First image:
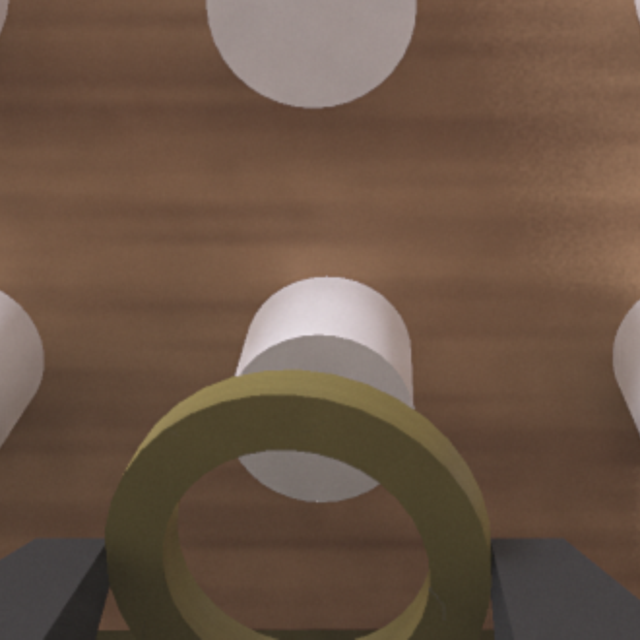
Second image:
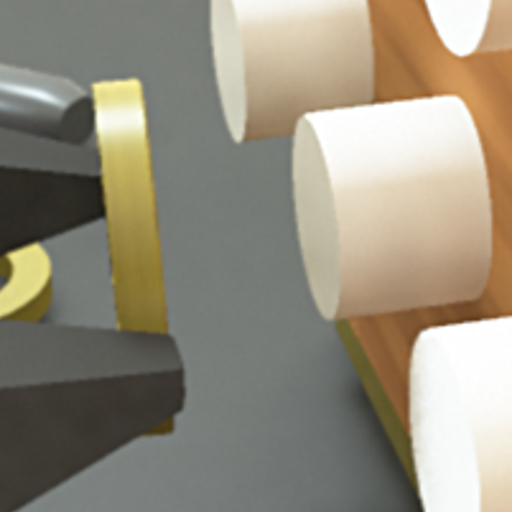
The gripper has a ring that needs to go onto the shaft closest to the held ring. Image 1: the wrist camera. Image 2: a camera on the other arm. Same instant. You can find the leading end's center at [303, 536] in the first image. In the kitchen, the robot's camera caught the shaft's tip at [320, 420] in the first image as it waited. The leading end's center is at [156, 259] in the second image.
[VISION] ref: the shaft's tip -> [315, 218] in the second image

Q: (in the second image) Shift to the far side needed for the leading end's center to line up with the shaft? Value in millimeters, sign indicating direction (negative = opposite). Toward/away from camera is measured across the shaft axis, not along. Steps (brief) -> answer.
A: The second image: leading end at [156, 259], shaft at [315, 218]
The first image: leading end at [303, 536], shaft at [320, 420]
Let g be the gap along the axis, d the offset away from the second image's camera, and s the offset downward in the second image
s ≈ 2.0 mm
In the second image it looks 18.2 mm out along the axis: 0.98 g + 0.19 d = 18.2
In the first image it looks -0.3 mm across the axis (right is positive): -0.83 d + 0.56 s = -0.3
Solving: g = 18.2 mm, d = 1.7 mm
Answer: -1.7
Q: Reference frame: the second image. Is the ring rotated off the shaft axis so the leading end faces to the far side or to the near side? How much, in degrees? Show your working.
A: If it were straight, the ring would be seen about 83° from end-on
It's seen about 88° from end-on
Its back end leans 88 - 83 = 5° to the far side, so its leading end points to the near side
Answer: near side, 5°
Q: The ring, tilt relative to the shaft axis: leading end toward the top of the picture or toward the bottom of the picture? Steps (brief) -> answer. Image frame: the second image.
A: Leading end at [156, 259]
10 mm back along its center line: [67, 267]
If it were straight, that would be at [67, 271]
The difference has a component of 3.8 px toward the top of the picture
At about 9.09 px/mm, that's 3.8 / 9.09 = 0.4 mm
Its back end leans asin(0.4 / 10) = 2° that way, so its leading end points toward the bottom of the picture
Answer: down
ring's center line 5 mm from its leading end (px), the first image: [294, 569]
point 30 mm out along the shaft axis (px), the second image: [50, 255]
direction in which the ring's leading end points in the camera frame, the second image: [0.99, -0.10, 0.05]
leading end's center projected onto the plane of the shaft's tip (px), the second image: [315, 237]
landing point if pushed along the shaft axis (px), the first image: [315, 439]
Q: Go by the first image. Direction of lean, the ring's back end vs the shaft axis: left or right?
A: left
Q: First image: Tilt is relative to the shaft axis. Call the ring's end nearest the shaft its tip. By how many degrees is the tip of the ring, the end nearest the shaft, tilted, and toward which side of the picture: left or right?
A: 6° to the right
